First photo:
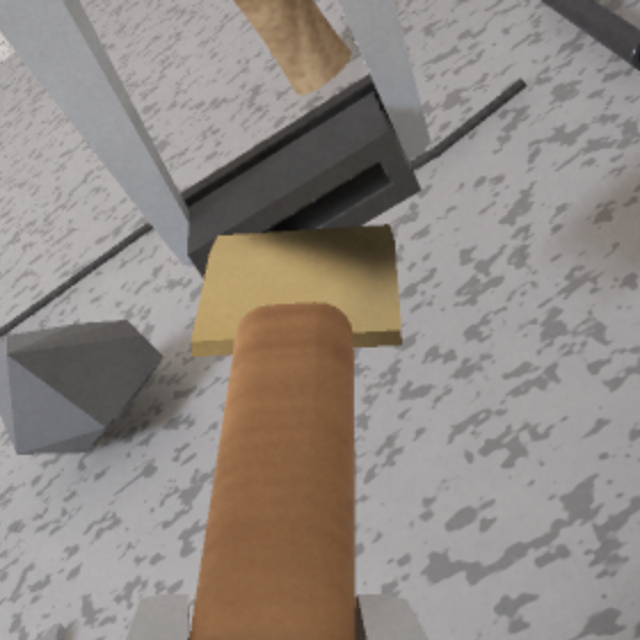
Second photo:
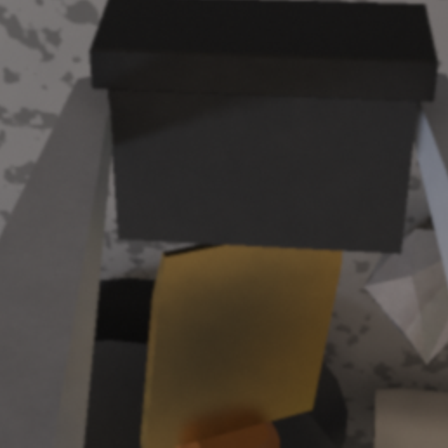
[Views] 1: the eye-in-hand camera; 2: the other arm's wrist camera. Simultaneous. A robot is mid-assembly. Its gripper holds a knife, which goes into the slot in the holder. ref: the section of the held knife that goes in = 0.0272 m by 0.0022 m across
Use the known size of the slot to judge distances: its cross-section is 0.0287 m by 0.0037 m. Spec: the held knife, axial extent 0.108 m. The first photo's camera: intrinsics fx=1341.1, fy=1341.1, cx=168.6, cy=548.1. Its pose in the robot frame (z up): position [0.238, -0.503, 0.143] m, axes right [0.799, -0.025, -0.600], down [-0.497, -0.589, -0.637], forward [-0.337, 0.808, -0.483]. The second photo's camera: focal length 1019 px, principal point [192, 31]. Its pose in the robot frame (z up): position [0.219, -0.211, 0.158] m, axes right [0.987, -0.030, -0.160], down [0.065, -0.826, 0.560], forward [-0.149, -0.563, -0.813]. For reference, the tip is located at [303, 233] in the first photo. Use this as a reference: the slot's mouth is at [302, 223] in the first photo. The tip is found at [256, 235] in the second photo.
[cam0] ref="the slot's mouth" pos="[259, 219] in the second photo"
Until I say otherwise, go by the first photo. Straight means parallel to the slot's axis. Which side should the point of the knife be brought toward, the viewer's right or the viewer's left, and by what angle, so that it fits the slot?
The viewer's left, 5°
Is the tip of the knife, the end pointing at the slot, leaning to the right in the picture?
Yes
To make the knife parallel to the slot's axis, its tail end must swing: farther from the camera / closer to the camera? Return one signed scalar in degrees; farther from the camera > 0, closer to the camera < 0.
-2
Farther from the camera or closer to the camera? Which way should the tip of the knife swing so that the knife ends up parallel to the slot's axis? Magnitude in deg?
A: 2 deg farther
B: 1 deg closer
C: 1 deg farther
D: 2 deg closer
A
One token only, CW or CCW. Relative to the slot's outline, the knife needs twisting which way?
CCW
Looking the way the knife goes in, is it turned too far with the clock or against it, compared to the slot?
With it
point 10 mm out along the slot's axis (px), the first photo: [306, 245]
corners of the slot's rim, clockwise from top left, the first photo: [217, 261], [379, 162], [391, 183], [229, 280]
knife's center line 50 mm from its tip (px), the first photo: [292, 389]
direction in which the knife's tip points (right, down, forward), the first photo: [0.11, -0.57, 0.81]
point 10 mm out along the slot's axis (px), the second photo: [258, 276]
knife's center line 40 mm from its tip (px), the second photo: [226, 437]
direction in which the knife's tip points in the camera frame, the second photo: [0.08, -0.86, -0.50]
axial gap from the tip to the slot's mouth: 3.2 mm
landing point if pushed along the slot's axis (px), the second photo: [256, 217]
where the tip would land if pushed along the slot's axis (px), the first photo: [302, 226]
